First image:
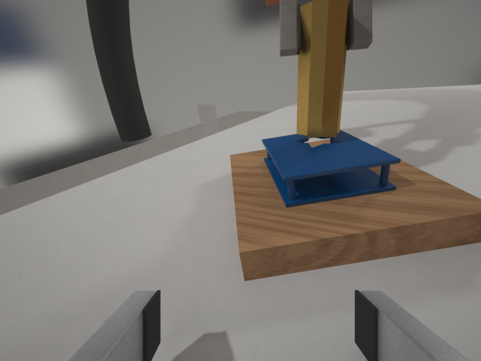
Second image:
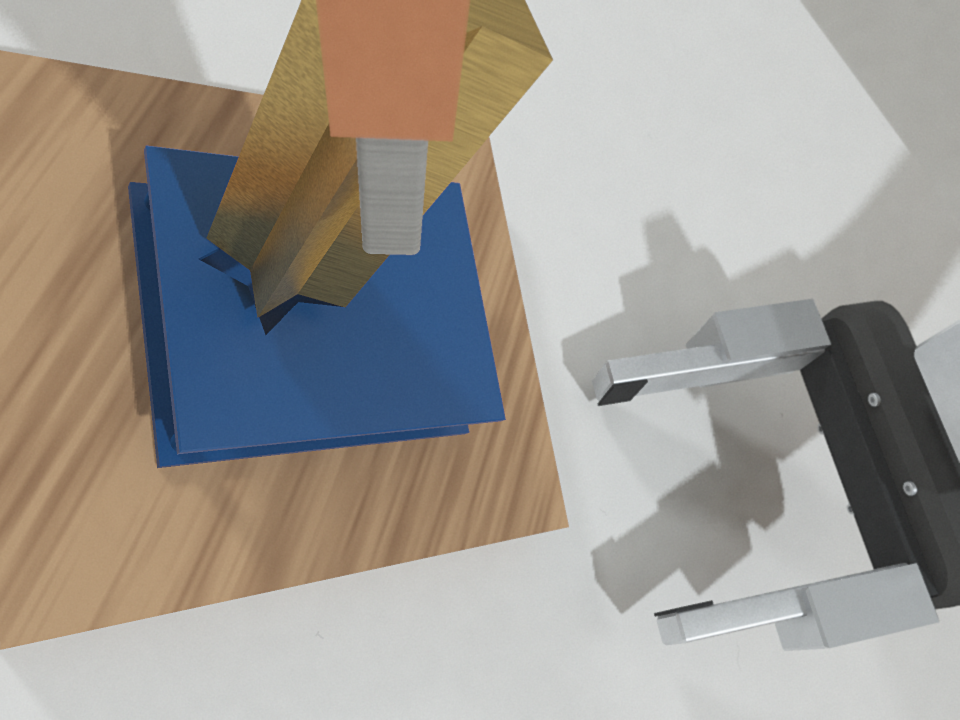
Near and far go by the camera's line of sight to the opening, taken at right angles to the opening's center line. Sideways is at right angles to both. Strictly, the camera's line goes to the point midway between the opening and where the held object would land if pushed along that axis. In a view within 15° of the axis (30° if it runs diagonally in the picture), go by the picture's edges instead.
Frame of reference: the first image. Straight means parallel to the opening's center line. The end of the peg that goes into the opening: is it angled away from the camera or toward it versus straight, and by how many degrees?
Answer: Toward the camera, 6°
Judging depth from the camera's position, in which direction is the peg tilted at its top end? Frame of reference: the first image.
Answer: Away from the camera's position
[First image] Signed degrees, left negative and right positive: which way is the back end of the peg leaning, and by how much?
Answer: +3°
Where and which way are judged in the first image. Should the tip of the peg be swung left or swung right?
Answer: It should be swung right.
